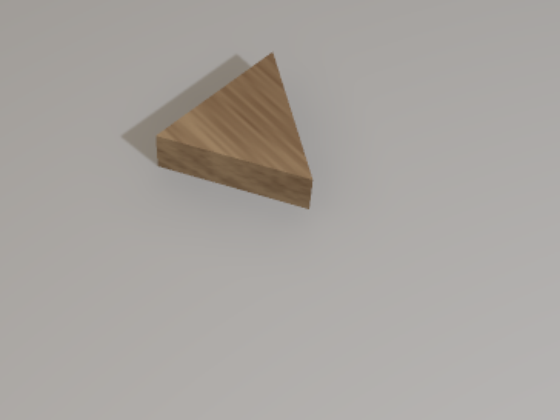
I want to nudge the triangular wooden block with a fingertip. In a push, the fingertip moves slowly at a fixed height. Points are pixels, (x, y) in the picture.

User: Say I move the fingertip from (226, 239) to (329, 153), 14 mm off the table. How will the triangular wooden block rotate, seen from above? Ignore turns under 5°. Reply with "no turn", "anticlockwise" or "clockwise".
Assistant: anticlockwise
